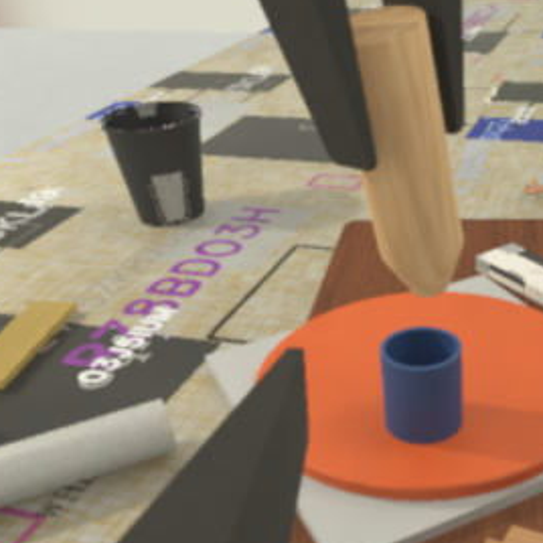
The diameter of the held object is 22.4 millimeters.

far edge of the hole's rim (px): (420, 328)
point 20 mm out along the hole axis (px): (418, 295)
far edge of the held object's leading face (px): (429, 275)
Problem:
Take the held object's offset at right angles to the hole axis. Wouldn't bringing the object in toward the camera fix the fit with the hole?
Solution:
No
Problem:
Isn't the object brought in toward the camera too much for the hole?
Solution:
Yes
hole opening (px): (420, 347)
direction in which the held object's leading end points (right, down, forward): [0.19, 0.73, 0.66]
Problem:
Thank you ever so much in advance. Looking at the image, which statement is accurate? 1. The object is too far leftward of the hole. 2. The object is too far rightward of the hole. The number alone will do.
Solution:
2
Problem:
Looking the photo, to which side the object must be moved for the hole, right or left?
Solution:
Left
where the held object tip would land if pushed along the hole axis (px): (434, 406)
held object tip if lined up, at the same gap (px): (415, 235)
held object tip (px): (430, 286)
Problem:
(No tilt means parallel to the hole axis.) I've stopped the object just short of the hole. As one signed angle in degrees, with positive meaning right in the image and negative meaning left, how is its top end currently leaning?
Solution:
-8°
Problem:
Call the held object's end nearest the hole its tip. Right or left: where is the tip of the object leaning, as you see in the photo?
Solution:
right
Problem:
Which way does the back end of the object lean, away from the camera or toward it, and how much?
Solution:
Toward the camera, 8 degrees.
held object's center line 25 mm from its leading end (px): (414, 208)
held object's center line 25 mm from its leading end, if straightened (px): (427, 200)
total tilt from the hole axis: 12 degrees
